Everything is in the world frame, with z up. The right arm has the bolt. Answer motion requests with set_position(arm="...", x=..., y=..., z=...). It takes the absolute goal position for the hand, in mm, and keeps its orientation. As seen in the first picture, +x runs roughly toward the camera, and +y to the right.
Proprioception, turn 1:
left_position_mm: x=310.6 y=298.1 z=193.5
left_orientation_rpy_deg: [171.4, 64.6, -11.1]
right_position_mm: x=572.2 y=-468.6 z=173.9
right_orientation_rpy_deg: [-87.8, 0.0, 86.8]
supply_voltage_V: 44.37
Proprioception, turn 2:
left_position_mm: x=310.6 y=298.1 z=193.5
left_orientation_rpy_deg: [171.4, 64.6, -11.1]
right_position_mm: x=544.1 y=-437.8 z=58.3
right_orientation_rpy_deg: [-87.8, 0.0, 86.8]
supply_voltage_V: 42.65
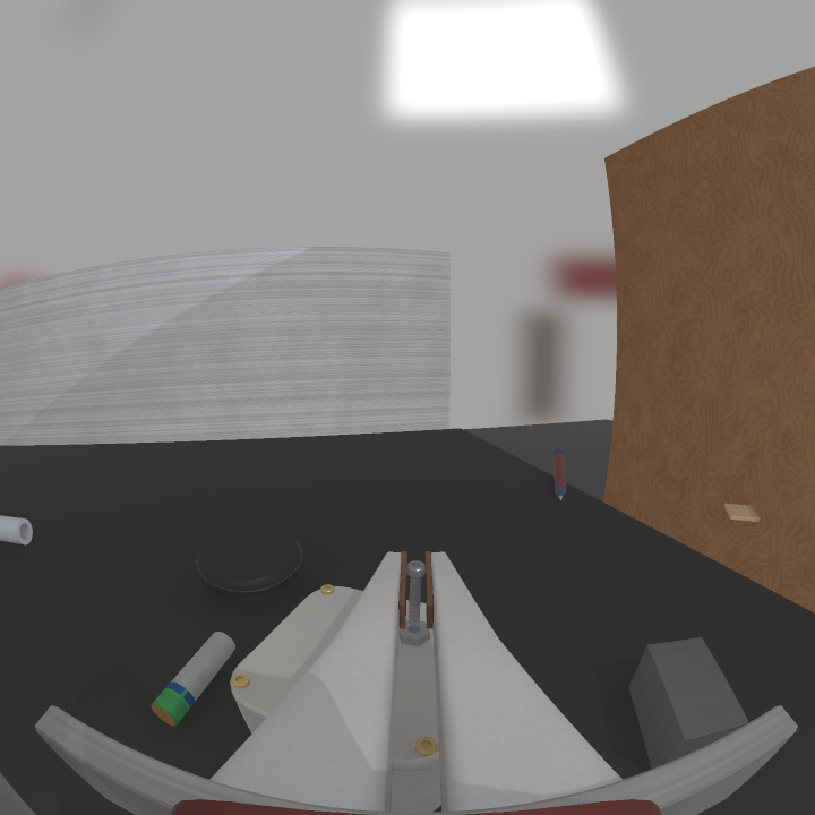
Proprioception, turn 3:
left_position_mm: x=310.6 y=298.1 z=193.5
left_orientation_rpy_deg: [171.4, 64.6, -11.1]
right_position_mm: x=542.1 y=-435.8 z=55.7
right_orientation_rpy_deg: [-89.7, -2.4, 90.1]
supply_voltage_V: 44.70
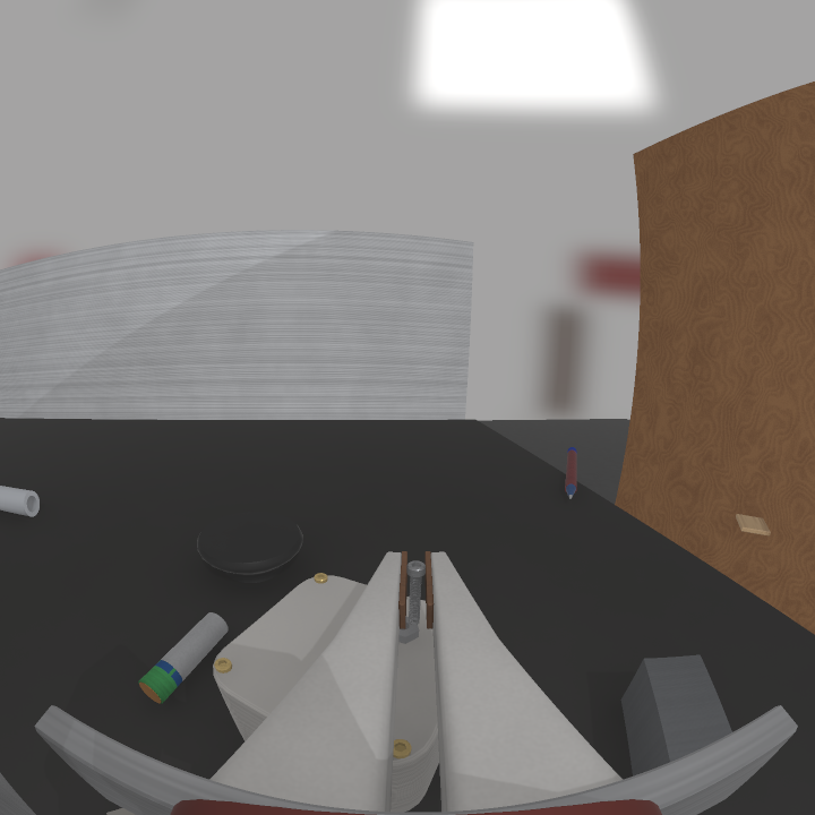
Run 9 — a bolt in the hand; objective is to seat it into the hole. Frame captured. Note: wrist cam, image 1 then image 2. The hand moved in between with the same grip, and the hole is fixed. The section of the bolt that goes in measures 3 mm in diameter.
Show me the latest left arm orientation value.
[171.4, 64.6, -11.1]
